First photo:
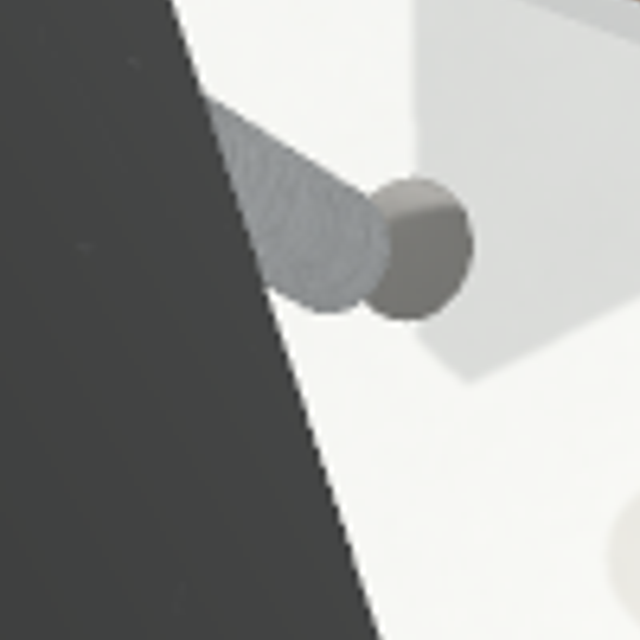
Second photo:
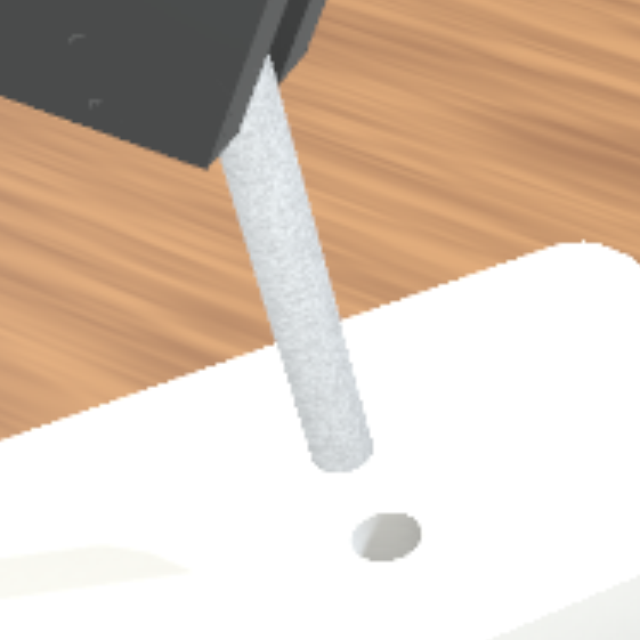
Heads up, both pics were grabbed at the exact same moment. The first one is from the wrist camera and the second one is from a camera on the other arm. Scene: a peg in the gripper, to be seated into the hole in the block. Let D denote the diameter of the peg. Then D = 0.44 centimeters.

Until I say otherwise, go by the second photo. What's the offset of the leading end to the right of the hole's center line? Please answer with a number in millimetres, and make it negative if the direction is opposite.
-1.6
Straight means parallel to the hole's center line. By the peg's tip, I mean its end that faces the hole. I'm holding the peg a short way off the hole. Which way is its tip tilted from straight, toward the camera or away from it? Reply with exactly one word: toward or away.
away
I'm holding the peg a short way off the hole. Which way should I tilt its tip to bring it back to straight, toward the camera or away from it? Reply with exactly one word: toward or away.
toward
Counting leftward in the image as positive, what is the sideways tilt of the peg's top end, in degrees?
2°
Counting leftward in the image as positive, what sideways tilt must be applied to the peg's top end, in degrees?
-2°
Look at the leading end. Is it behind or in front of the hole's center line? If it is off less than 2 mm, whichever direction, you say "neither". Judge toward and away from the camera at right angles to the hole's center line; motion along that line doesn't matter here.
neither
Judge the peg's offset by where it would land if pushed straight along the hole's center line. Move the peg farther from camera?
No
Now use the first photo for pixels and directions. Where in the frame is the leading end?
(331, 249)
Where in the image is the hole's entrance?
(409, 248)
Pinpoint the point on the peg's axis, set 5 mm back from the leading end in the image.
(275, 215)
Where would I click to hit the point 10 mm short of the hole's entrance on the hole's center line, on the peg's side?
(292, 187)
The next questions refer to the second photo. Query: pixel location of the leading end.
(342, 451)
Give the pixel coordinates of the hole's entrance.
(386, 536)
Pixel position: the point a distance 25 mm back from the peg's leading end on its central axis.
(261, 166)
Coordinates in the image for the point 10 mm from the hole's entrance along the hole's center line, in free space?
(363, 436)
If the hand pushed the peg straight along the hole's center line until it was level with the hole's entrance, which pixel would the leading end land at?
(362, 532)
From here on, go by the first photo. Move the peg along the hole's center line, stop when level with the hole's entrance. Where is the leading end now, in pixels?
(426, 296)
